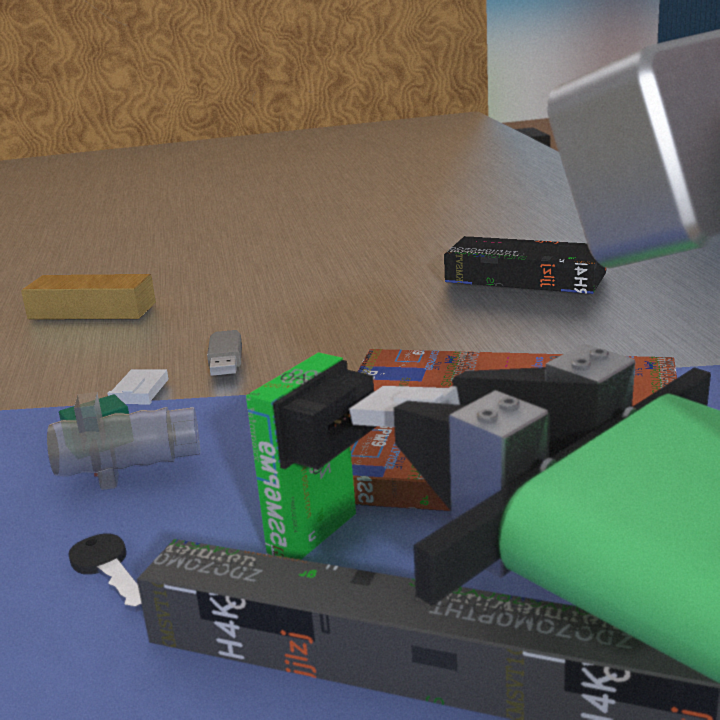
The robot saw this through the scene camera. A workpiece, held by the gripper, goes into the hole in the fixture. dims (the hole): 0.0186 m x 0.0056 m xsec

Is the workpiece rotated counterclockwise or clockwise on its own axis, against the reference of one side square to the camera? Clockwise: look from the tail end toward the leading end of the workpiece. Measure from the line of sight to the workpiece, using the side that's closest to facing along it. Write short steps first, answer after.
Across its leading end, its midline runs from [366, 397] to [369, 412]
Square to the camera, that would run from [368, 396] to [367, 412]
So it's rolled about 25° counterclockwise
Answer: Counterclockwise
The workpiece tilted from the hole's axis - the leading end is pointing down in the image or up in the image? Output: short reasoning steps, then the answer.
Leading end at [367, 404]
10 mm back along its center line: [394, 406]
If it were straight, that would be at [395, 411]
The difference has a component of 5.1 px up in the image
At about 3.37 px/mm, that's 5.1 / 3.37 = 1.5 mm
Its tail end leans asin(1.5 / 10) = 9° that way, so its leading end points down in the image
Answer: Down
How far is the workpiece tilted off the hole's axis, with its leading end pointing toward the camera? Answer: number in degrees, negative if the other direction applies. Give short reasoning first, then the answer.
If it were straight, the workpiece would be seen about 58° from end-on
It's seen about 53° from end-on
Its tail end leans 58 - 53 = 5° toward the camera, so its leading end points away from the camera
Answer: -5
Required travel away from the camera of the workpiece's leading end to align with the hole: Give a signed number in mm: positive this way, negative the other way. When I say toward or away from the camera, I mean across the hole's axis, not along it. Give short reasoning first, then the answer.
Leading end at [367, 404], hole at [346, 421]
Gap along the axis ≈ 8.7 mm
Pushed straight in, it lands at [344, 398]
Its miss has a component of 7.4 px toward the camera
Scale that way ≈ 1.79 px/mm
Offset = 7.4 / 1.79 = 4.1 mm
Answer: 4.1
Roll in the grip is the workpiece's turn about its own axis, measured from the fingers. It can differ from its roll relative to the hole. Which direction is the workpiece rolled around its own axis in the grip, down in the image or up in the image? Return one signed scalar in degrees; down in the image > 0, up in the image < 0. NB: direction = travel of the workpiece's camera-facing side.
1
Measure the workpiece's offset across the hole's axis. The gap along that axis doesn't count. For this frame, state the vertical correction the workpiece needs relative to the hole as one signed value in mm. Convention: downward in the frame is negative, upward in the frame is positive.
-6.6 mm
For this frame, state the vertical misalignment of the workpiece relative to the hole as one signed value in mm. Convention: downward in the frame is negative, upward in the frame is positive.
+6.6 mm
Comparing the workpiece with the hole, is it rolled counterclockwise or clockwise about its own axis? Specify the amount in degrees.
Clockwise, 1 deg
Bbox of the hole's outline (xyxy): [327, 401, 364, 442]
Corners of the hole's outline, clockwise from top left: [327, 425], [362, 401], [364, 417], [329, 442]
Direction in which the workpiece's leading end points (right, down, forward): [-0.80, -0.01, 0.60]
